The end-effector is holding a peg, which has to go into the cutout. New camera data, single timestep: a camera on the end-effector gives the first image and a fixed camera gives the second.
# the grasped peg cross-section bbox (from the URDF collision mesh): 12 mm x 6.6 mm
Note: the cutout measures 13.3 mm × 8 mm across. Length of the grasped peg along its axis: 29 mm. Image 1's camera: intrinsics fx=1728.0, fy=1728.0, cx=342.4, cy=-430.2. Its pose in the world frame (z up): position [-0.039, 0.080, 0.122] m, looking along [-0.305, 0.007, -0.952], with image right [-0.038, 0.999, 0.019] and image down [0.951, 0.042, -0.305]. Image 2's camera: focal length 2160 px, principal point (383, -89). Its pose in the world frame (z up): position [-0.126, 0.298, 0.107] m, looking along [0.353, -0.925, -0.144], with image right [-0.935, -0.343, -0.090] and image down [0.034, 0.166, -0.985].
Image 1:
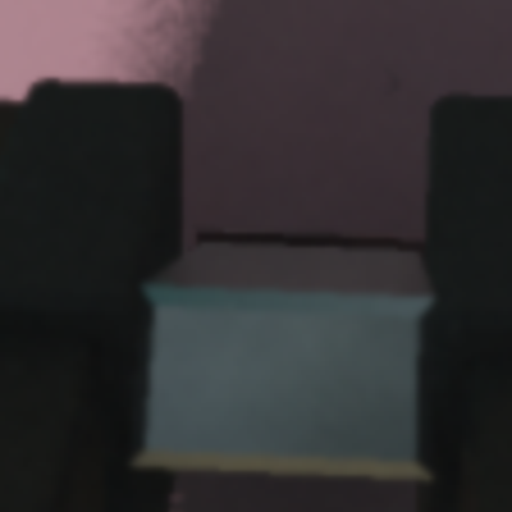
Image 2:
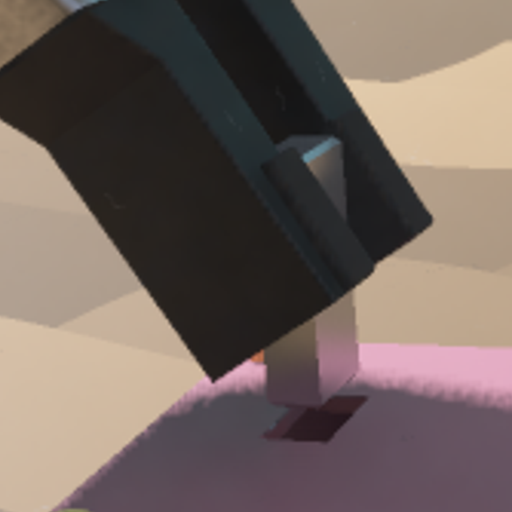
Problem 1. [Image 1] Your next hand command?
It's lined up and straight, so guide it straight in.
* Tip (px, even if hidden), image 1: (307, 309)
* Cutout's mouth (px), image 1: (307, 309)
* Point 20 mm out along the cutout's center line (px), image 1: (307, 354)
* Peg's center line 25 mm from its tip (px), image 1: (287, 370)
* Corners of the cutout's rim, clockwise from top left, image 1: (196, 231), (425, 240), (421, 390), (187, 381)
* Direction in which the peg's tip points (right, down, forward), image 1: [0.01, 0.31, 0.95]
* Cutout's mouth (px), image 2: (315, 417)
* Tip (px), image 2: (315, 391)
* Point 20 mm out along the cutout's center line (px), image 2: (298, 250)
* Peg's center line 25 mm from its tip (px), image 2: (297, 179)
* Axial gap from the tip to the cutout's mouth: 3.1 mm
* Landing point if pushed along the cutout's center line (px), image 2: (317, 417)
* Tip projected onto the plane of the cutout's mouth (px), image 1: (307, 304)
